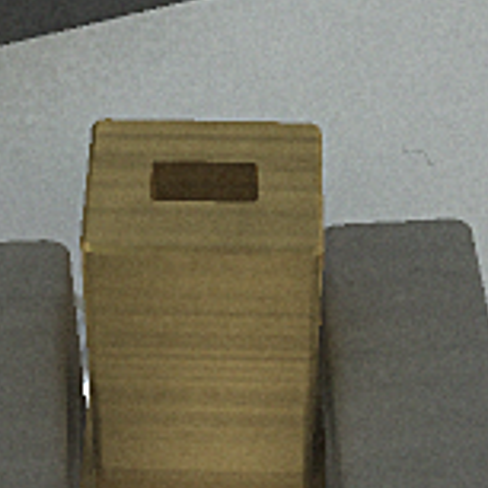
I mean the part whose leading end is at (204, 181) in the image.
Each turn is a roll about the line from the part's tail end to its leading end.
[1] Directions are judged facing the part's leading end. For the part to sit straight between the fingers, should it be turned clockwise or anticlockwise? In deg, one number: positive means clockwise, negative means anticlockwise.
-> -4
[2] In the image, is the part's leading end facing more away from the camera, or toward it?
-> Toward
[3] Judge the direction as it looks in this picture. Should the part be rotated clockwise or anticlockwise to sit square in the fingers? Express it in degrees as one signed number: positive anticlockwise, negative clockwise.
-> 4
